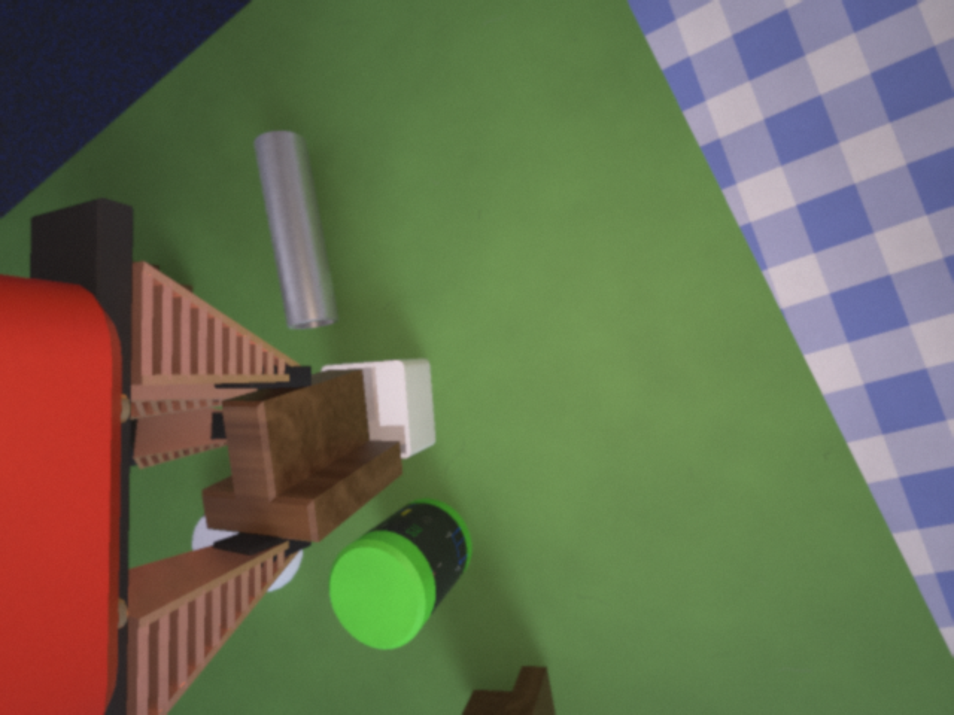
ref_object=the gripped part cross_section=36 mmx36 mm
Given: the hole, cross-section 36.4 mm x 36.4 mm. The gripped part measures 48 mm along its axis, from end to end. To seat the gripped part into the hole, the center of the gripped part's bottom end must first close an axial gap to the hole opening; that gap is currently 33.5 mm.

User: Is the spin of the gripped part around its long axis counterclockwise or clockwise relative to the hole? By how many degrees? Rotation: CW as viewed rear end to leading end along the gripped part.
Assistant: clockwise, 3°
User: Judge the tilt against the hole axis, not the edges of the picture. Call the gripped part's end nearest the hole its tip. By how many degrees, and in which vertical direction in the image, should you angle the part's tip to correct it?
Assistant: 7° down
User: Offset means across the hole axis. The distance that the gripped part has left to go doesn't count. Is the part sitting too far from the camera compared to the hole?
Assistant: No
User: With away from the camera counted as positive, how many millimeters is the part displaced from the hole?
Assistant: -16.3 mm
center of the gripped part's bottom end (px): (353, 419)
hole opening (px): (364, 410)
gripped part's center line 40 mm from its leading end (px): (271, 460)
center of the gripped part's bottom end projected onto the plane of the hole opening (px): (399, 406)
